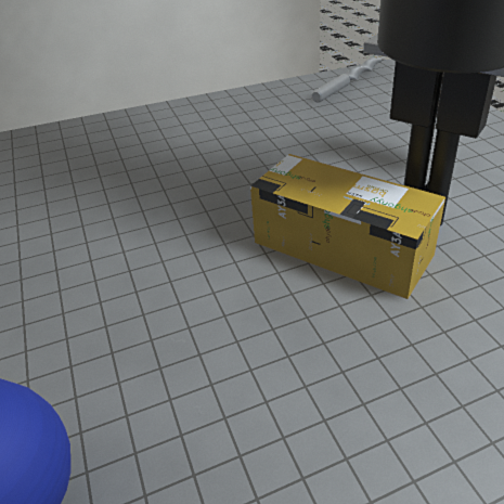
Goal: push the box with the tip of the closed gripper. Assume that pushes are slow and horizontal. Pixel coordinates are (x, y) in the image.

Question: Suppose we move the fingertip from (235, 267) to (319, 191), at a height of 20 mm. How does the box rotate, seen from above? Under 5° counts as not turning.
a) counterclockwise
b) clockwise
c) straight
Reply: b
